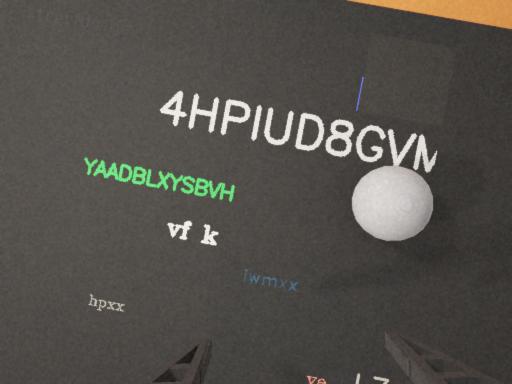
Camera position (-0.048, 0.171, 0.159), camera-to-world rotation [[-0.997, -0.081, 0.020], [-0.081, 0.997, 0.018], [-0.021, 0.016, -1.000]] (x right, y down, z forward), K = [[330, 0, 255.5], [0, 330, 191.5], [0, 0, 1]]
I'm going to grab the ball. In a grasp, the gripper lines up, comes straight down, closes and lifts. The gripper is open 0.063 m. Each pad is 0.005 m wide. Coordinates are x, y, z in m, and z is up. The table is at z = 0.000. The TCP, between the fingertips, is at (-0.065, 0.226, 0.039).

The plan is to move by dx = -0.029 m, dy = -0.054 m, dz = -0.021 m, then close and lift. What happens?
It's held firmly, and lifts cleanly.
